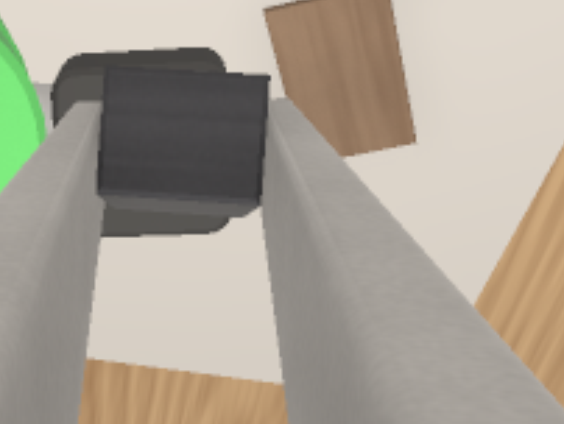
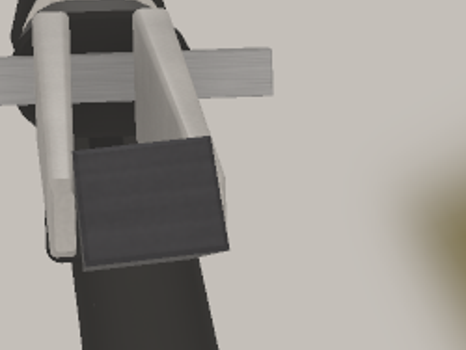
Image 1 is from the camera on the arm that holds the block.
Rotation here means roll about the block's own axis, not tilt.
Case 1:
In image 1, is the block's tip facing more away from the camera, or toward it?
away
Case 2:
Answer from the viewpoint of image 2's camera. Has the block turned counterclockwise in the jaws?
yes
